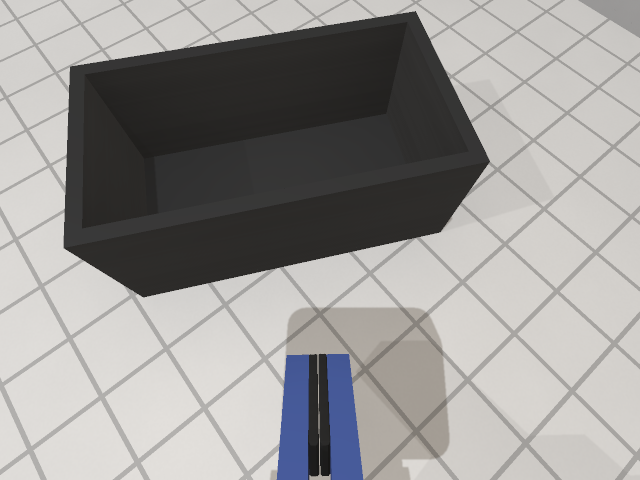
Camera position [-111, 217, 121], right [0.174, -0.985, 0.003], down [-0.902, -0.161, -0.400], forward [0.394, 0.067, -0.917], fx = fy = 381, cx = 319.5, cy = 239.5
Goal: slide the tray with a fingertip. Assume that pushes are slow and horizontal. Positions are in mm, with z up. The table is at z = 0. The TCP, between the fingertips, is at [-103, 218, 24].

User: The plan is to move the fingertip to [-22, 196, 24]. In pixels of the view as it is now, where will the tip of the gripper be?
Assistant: [430, 120]

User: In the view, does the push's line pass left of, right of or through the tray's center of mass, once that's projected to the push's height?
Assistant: Right of it

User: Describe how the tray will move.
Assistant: It slides, and turns counterclockwise by about 30° (seen from above).

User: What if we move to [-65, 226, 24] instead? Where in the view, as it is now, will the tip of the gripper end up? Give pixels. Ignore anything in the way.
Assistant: [313, 223]

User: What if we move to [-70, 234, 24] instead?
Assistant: [283, 236]
